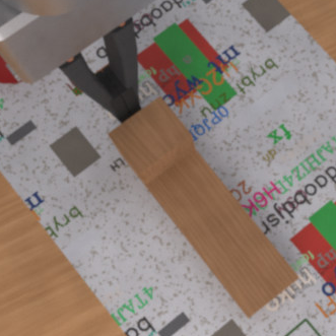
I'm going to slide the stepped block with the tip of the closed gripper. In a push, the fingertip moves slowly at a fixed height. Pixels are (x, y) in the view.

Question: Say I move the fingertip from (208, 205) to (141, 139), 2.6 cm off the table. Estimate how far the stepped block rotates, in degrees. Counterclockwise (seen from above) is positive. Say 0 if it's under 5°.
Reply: 0
